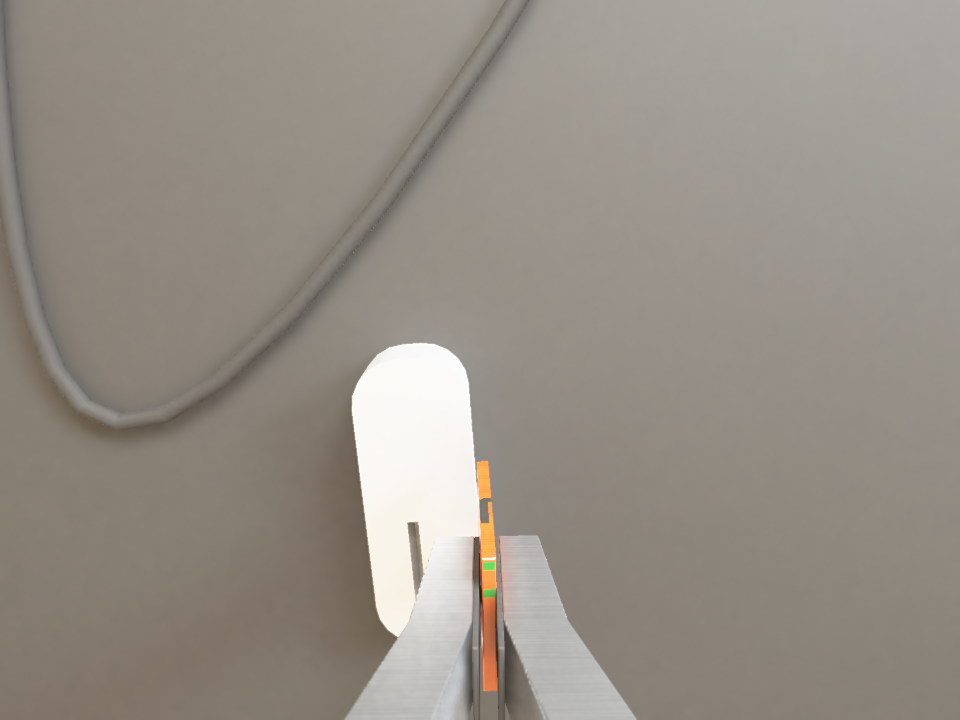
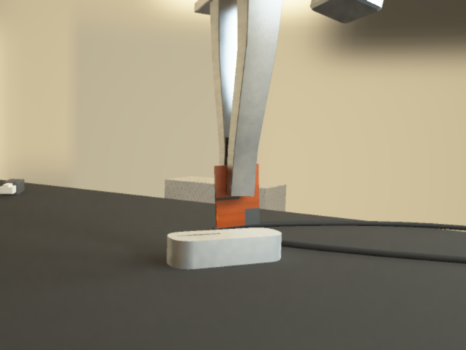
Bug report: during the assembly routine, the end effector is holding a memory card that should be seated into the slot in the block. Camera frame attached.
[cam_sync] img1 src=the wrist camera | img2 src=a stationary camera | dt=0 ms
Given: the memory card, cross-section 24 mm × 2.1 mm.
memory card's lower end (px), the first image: [483, 516]
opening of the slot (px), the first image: [418, 573]
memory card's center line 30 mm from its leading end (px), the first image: [489, 618]
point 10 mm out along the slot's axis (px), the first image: [414, 601]
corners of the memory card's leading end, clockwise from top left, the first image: [476, 461], [487, 461], [488, 567], [478, 568]
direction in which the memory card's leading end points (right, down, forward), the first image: [-0.03, -0.29, 0.96]
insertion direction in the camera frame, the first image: [-0.02, -0.23, 0.97]
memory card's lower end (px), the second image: [237, 225]
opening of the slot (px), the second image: [199, 234]
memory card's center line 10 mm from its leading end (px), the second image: [237, 206]
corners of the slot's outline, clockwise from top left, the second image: [176, 235], [218, 233], [220, 233], [178, 236]
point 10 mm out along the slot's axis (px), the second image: [199, 216]
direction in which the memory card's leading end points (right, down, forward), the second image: [0.02, 0.99, 0.11]
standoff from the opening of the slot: 0.0069 m
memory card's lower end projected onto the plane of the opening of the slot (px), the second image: [237, 238]
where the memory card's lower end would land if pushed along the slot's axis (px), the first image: [482, 500]
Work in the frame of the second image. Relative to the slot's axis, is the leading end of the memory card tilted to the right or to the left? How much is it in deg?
right, 3 degrees
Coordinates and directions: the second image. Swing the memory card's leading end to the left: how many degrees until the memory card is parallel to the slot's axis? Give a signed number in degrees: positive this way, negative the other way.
3
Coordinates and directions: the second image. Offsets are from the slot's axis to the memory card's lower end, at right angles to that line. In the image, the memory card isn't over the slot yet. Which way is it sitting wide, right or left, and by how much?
Right, 20.4 mm
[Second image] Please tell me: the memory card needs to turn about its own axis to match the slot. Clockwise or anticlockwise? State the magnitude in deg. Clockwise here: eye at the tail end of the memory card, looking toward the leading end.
anticlockwise, 3 degrees
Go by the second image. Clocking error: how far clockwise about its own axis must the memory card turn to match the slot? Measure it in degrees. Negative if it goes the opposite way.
-3
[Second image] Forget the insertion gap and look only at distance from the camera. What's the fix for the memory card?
Move it away from the camera.
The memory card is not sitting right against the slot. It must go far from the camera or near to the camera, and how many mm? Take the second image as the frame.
Far from the camera, by 7.4 mm.
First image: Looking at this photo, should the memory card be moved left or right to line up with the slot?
It should be moved left.
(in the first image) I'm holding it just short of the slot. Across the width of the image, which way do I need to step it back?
To the left.
